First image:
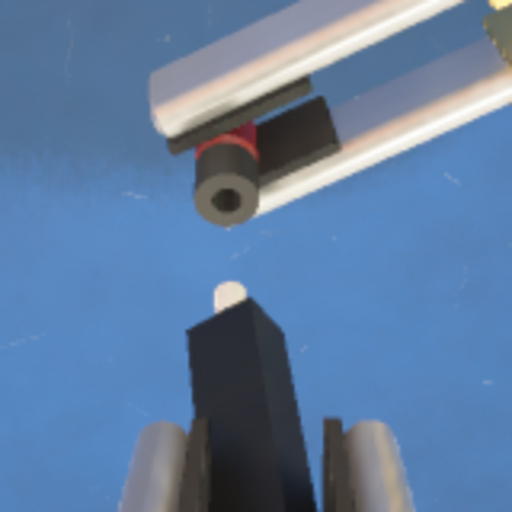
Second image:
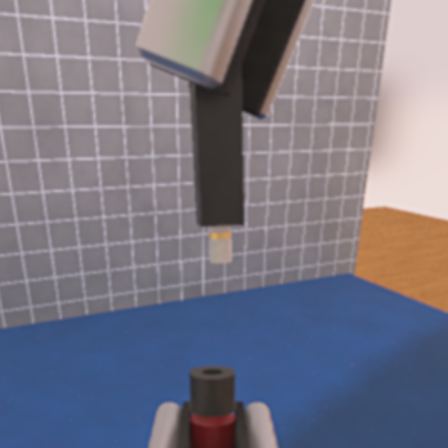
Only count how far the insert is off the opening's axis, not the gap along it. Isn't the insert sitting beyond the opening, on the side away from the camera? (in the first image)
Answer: No

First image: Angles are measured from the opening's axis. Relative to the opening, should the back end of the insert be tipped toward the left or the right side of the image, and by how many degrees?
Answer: Toward the left side, 4 degrees

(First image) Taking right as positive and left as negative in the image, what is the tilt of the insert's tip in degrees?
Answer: -4°
